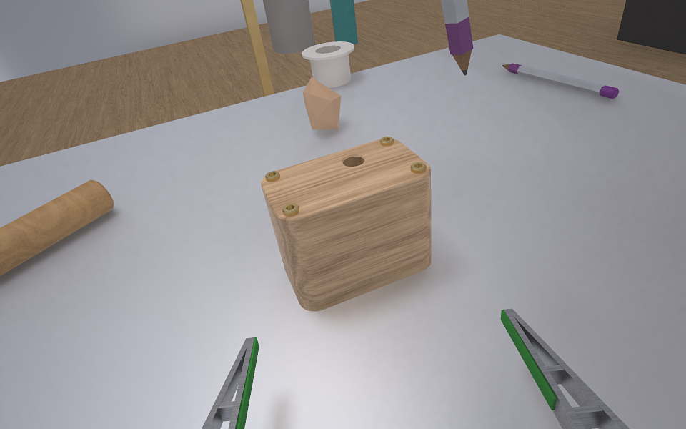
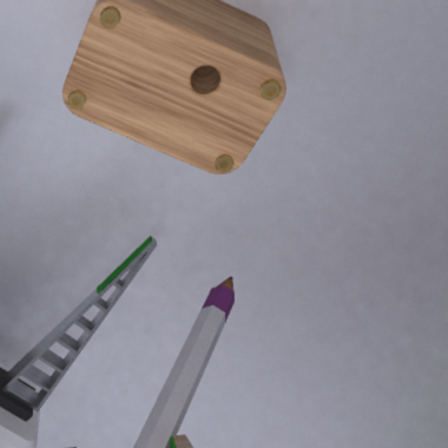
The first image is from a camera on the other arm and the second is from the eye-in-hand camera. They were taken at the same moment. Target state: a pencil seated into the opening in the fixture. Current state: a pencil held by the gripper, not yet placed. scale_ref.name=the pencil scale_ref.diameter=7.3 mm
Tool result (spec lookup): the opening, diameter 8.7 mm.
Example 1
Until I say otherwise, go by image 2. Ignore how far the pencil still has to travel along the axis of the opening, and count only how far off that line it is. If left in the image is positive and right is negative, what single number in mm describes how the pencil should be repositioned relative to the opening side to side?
+4.4 mm

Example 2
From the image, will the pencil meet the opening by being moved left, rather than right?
Yes

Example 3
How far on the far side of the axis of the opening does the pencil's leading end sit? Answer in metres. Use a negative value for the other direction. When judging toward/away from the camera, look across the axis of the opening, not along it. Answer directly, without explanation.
0.0438

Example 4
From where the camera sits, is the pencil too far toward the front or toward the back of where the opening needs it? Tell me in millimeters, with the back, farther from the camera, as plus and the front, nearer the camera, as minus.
+43.8 mm

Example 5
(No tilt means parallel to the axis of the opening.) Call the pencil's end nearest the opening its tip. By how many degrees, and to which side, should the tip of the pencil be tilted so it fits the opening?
17° to the left
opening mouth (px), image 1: (353, 160)
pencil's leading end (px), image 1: (465, 74)
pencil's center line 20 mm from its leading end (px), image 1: (455, 11)
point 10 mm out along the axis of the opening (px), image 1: (350, 138)
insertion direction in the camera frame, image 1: [0.13, 0.80, 0.59]
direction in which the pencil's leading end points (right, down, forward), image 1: [0.34, 0.62, 0.71]
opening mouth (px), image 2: (205, 80)
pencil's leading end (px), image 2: (231, 277)
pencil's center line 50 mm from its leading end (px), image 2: (174, 399)
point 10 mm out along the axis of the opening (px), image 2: (205, 94)
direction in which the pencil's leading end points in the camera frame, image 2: [0.44, -0.57, 0.69]
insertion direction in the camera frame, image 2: [0.16, -0.63, 0.76]
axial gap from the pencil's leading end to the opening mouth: 0.0376 m
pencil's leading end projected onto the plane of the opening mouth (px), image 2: (226, 207)
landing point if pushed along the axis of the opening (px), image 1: (460, 179)

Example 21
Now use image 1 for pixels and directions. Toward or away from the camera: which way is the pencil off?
Toward the camera

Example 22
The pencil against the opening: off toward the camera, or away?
toward the camera
